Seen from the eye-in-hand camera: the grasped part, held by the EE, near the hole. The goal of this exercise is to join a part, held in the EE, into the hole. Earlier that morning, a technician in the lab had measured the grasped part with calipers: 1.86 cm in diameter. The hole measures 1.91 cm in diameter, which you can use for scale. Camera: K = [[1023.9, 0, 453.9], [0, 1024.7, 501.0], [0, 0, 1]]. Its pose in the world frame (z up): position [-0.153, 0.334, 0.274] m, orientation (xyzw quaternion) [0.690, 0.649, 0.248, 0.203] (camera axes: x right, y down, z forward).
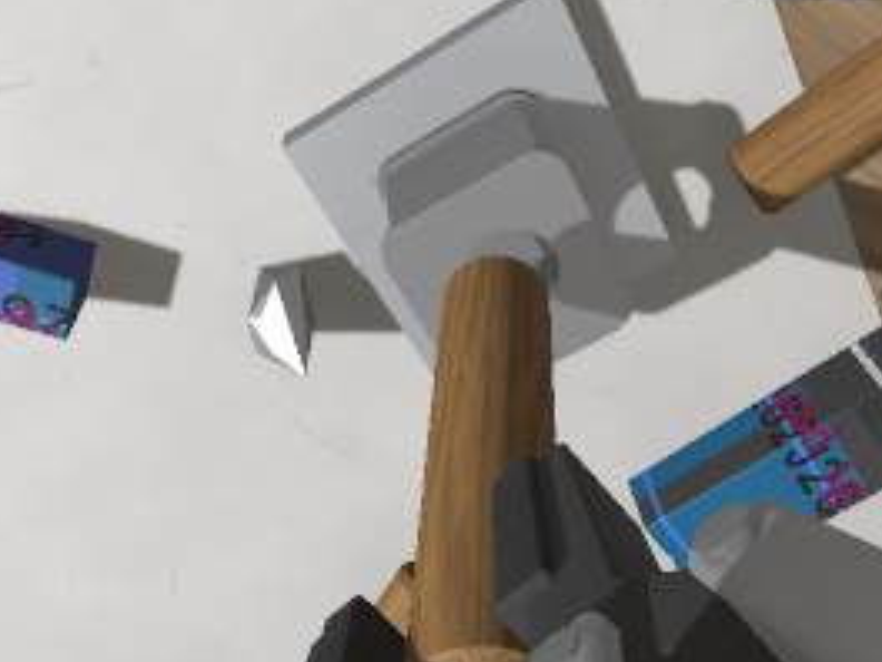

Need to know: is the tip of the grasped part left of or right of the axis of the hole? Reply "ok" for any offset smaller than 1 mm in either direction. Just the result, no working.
left
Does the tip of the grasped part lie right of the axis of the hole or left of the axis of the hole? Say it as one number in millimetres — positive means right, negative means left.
-3.7
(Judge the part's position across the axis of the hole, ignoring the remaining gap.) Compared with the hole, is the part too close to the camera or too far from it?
Too close
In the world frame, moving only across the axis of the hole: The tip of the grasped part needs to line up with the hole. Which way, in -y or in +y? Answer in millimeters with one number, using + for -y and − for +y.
-5.1
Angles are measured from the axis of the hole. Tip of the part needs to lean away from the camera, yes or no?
Yes
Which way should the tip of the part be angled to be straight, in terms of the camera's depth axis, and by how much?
Away from the camera, 3.0°
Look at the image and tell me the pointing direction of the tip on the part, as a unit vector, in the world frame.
[-0.08, 0.13, -0.99]
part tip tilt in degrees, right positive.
8.2
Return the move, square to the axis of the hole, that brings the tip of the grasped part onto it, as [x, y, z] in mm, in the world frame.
[5.4, 5.1, 0.0]
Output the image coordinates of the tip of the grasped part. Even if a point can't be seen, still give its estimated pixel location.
(495, 298)
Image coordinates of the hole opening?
(511, 275)
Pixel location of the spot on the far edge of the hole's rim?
(522, 318)
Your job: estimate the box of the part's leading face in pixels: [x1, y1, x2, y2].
[453, 259, 538, 334]
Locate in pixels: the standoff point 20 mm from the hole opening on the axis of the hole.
(524, 323)
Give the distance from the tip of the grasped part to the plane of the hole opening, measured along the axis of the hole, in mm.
20.1 mm
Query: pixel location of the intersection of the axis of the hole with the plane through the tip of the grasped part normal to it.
(524, 324)
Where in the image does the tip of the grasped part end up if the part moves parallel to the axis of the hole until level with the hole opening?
(484, 251)
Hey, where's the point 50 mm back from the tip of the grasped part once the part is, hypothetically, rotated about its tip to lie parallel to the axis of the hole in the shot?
(536, 462)
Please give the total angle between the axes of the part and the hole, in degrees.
8.7 degrees
